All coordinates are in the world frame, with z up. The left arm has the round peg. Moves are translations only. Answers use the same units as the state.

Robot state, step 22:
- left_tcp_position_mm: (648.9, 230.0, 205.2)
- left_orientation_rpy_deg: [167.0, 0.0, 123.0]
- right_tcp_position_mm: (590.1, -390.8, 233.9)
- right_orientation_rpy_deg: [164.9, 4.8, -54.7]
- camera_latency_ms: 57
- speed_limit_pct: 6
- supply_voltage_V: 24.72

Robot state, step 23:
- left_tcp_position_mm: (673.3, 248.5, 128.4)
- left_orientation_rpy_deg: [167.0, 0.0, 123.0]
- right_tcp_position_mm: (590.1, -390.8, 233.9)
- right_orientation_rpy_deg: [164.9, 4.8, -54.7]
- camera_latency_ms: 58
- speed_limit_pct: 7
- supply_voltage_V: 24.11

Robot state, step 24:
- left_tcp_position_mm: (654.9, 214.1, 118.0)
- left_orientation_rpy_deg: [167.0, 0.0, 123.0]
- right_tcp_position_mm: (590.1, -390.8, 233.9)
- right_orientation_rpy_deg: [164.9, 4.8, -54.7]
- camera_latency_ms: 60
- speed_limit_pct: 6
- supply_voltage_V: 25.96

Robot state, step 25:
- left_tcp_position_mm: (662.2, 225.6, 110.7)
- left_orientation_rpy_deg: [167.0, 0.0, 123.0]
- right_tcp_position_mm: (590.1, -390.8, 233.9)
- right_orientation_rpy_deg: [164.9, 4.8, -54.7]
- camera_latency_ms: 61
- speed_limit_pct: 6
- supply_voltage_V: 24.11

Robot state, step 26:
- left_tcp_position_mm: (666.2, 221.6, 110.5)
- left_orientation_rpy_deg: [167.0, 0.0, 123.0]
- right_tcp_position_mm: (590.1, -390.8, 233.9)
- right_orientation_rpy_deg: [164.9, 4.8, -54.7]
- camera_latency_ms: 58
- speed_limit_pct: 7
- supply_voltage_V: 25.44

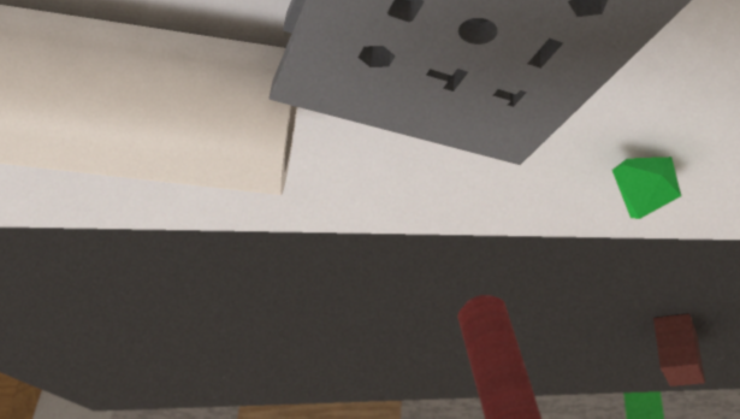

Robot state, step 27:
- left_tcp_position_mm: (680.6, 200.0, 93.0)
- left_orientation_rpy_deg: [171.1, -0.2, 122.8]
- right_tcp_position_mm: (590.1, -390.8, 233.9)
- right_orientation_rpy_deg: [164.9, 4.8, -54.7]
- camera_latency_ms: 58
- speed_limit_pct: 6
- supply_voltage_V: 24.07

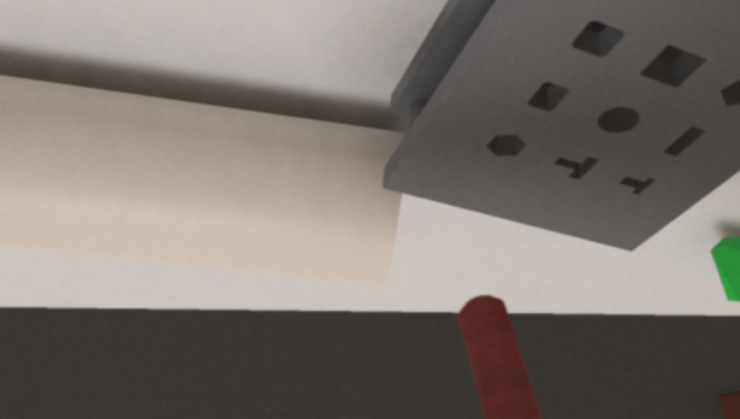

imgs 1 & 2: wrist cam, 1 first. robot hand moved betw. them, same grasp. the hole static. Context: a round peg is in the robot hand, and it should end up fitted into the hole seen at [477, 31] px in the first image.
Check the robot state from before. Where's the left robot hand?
(680.6, 200.0, 93.0)
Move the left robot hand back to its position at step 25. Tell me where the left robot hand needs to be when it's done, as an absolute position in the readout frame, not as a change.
(662.2, 225.6, 110.7)
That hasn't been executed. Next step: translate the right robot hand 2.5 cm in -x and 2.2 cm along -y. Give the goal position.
(565.1, -412.8, 233.9)
